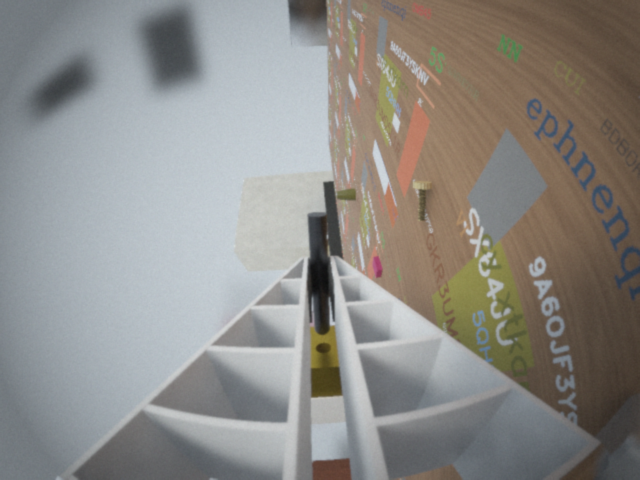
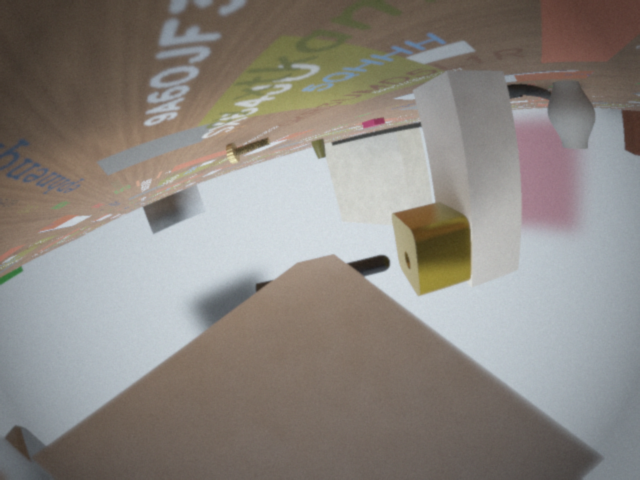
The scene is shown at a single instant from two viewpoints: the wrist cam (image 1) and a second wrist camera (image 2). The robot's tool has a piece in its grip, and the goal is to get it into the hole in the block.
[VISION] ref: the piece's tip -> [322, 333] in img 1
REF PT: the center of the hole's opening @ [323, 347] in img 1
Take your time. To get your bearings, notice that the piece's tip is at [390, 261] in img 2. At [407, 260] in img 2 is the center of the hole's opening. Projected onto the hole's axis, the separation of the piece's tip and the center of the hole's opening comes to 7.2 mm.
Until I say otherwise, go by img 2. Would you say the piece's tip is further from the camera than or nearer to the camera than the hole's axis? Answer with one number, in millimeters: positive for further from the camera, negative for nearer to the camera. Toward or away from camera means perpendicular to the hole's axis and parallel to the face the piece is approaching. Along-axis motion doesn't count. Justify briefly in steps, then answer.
Img 2: tip at [390, 261], hole at [407, 260]
Img 1: tip at [322, 333], hole at [323, 347]
Let g be the gap along the axis, d the offset away from img 2's camera, and s the offset downward in img 2
s ≈ -1.6 mm
In img 2 it looks 7.7 mm out along the axis: 0.97 g + 0.23 d = 7.7
In img 1 it looks 0.1 mm across the axis (right is positive): -0.47 d - 0.88 s = 0.1
Solving: g = 7.3 mm, d = 2.8 mm
Final answer: 2.8
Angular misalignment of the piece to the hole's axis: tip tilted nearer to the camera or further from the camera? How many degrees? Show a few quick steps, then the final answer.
If it were straight, the piece would be seen about 81° from end-on
It's seen about 79° from end-on
Its rear end leans 81 - 79 = 2° nearer to the camera, so its tip points further from the camera
Final answer: further, 2°
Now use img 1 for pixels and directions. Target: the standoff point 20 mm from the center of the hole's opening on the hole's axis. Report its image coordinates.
[321, 317]
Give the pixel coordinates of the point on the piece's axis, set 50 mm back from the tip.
[318, 240]
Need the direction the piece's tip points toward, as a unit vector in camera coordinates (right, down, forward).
[0.04, 0.94, 0.34]
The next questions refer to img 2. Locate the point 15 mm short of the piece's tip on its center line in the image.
[357, 269]
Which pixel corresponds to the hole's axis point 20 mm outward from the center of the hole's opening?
[363, 271]
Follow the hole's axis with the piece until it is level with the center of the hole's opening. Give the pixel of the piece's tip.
[405, 257]
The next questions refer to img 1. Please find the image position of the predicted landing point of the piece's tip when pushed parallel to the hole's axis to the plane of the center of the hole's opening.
[323, 343]
